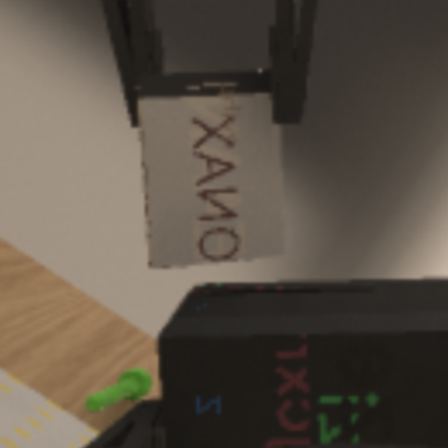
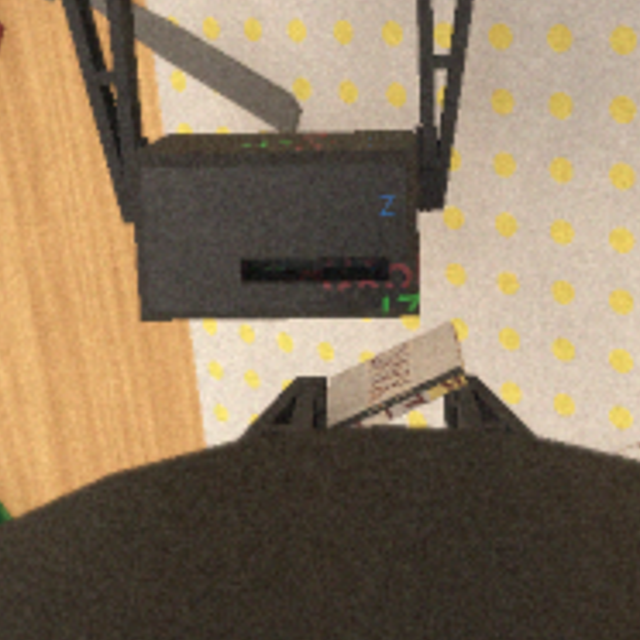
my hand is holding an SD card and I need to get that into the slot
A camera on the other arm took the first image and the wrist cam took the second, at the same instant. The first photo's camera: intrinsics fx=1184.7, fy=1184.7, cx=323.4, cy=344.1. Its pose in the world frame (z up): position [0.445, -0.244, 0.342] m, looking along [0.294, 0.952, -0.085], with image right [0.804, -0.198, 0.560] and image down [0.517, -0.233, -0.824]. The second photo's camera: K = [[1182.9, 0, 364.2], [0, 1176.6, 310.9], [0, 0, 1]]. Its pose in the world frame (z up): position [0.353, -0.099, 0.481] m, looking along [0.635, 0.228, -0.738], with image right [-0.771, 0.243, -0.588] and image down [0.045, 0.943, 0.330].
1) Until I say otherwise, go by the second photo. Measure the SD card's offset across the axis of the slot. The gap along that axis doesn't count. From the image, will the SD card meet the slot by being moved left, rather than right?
Yes
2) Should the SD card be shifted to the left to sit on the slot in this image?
Yes
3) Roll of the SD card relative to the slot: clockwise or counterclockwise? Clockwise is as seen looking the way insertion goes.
counterclockwise
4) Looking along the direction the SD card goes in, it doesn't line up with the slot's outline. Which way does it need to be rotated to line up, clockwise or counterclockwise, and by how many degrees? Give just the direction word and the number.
clockwise 25
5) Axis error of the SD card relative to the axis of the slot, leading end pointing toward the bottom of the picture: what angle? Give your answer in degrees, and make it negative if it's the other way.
0
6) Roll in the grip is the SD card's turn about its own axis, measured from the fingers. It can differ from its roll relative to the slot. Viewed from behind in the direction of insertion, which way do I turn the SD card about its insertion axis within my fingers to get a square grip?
Clockwise
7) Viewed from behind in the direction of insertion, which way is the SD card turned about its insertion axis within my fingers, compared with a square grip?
Anticlockwise
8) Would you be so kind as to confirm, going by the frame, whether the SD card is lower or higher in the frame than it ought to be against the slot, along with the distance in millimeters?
Lower, 15 mm
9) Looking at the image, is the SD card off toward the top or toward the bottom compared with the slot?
It's off toward the bottom of the image.
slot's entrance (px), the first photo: x=290, y=289
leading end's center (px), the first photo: x=218, y=262
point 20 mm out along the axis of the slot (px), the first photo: x=285, y=164
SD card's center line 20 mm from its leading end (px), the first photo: x=212, y=144
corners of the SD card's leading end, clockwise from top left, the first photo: x=148, y=268, x=280, y=254, x=284, y=256, x=152, y=270
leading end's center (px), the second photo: x=392, y=354
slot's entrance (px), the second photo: x=315, y=270
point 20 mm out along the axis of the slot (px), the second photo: x=309, y=296
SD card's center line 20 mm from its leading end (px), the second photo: x=393, y=387
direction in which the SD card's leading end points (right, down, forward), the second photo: [0.01, -0.24, 0.97]
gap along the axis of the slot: 2 mm
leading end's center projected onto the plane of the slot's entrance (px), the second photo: x=391, y=350
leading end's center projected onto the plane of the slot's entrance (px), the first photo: x=218, y=274
